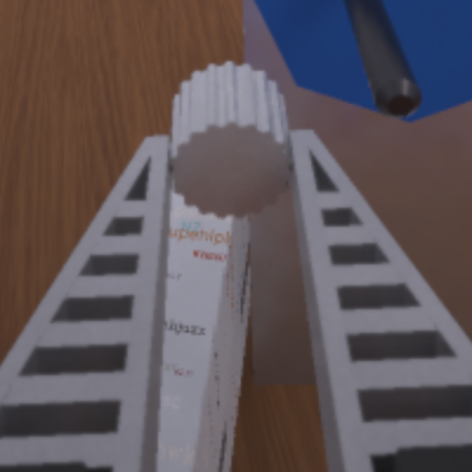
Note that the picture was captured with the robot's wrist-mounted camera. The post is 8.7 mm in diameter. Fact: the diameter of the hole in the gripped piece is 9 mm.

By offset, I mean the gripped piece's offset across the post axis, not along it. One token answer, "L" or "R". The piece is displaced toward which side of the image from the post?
L
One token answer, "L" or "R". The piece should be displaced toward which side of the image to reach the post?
R
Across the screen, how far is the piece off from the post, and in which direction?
30.7 mm to the left
